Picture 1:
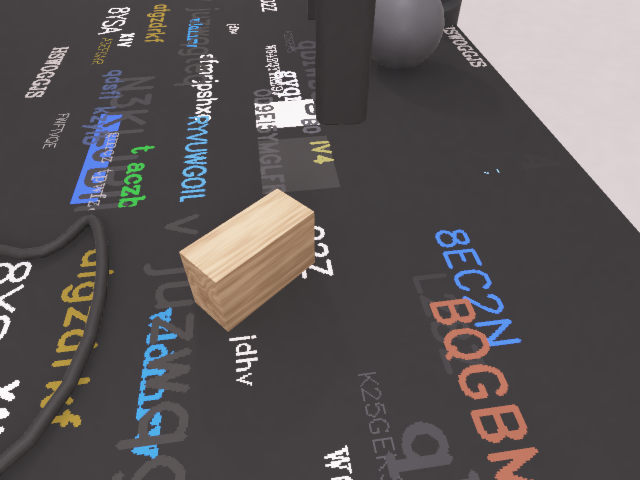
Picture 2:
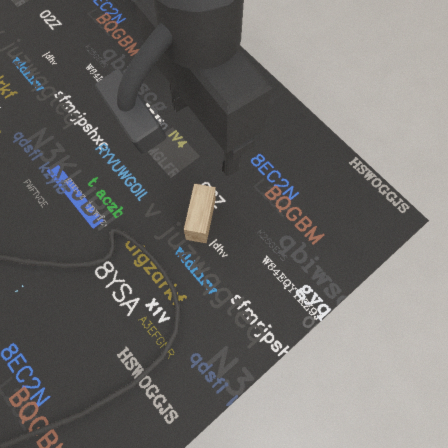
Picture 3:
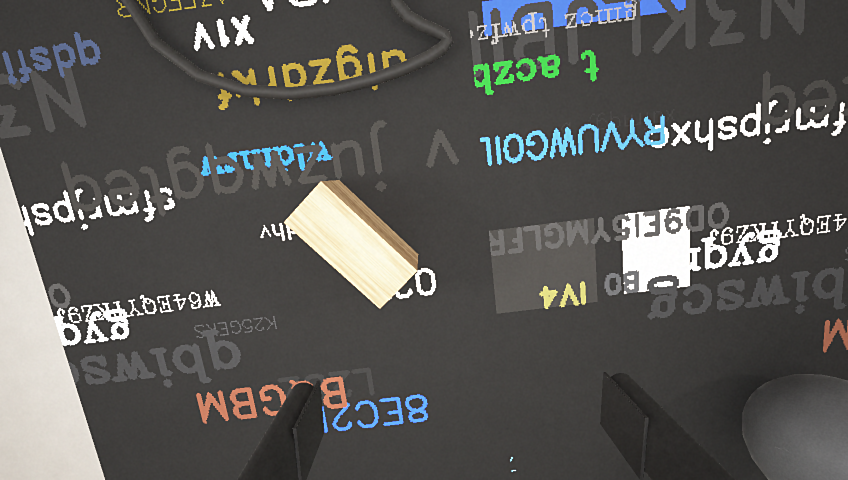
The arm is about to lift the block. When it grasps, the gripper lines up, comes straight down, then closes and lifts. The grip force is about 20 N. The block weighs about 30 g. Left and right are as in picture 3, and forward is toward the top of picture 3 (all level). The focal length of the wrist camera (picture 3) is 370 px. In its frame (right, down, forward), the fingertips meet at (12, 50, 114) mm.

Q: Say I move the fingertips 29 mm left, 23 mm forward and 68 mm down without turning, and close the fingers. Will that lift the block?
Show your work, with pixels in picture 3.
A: Open fingertips: (297, 275) and (477, 269)
Their height above the table: 26 mm
Way in: clear.
The fingers overlap it by 10 mm from their tips.
Width at the pads: 38 mm
Once gripped, the pads press on it about 15° from head-on.
Weight: about 30 g
Center of mass: (358, 240), 18 mm horizontally from the middle of where it's gripped
The pads can hold that.
Answer: Yes.
